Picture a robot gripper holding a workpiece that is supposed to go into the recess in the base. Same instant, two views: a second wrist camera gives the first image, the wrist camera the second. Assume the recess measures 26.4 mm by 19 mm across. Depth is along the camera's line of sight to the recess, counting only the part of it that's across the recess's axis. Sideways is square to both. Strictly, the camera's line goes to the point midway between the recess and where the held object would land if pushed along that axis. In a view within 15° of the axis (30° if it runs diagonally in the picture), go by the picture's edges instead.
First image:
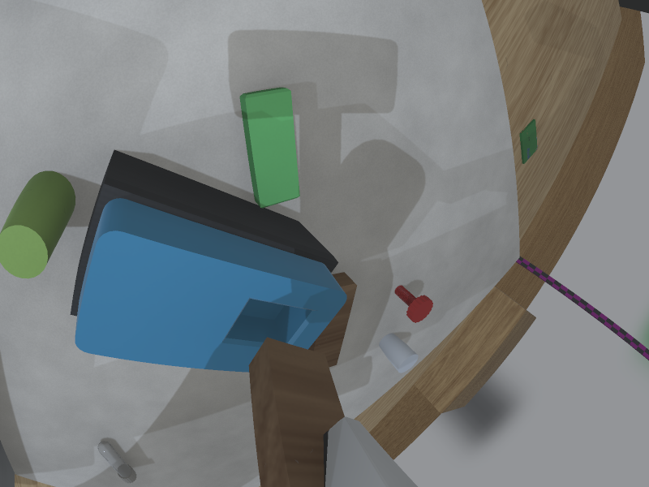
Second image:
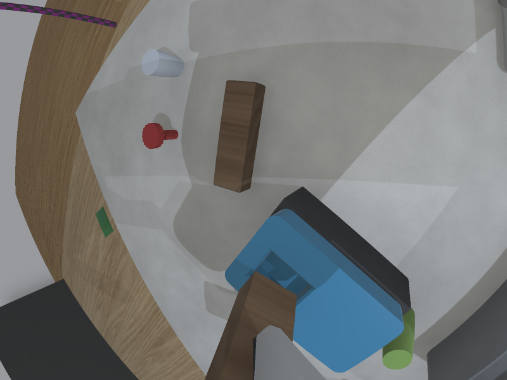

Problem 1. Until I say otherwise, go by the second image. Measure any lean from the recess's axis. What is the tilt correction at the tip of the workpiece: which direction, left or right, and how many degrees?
Right, 16°
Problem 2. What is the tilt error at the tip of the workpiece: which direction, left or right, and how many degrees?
Left, 16°
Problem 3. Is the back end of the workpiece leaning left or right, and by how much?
Right, 16°
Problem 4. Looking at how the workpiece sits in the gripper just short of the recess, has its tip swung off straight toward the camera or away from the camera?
Its tip has swung 3° toward the camera.
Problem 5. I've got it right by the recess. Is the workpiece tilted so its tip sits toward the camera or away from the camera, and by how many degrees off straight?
Tip toward the camera, 3°
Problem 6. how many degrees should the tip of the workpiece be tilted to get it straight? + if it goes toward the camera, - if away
-3°
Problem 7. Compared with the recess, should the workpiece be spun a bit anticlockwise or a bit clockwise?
clockwise
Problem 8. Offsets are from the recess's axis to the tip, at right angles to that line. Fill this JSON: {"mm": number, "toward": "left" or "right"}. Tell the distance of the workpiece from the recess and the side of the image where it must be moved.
{"mm": 1.4, "toward": "right"}
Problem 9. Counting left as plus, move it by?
-1.4 mm
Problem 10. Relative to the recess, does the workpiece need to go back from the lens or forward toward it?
Back from the lens, 1.3 mm.
